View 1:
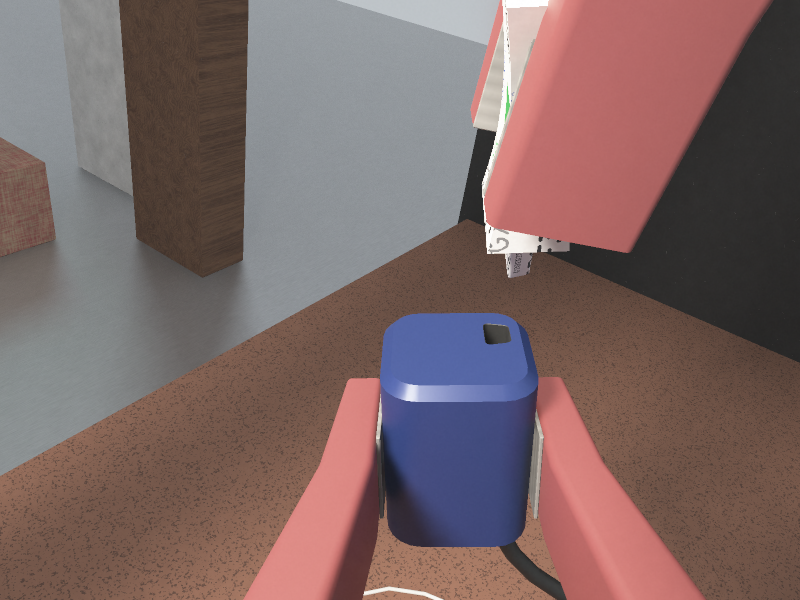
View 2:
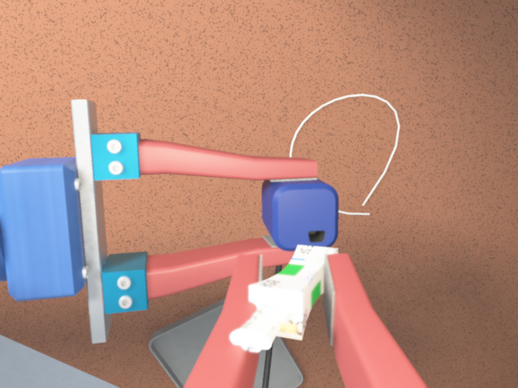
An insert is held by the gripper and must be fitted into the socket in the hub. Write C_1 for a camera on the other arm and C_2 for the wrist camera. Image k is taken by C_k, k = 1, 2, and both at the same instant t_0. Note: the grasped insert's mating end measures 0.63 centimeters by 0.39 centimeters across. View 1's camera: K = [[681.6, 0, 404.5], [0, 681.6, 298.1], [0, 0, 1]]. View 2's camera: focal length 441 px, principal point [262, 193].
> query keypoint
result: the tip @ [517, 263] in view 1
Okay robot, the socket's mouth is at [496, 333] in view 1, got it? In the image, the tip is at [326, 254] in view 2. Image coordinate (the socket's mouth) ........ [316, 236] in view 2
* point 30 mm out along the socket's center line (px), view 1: [504, 182]
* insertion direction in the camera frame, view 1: [0.02, 0.87, 0.50]
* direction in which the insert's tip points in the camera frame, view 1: [0.06, 0.52, 0.85]
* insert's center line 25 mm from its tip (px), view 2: [308, 274]
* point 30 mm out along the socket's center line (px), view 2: [338, 259]
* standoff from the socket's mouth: 14.8 mm
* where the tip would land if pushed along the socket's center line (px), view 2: [316, 243]
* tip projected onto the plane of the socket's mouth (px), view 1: [512, 333]
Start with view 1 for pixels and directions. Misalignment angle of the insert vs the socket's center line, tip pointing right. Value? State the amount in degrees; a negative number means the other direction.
-2
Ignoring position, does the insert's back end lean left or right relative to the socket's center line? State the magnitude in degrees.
2° right
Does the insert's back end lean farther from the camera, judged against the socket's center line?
no
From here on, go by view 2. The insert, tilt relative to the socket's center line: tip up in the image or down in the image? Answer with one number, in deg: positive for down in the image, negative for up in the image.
1
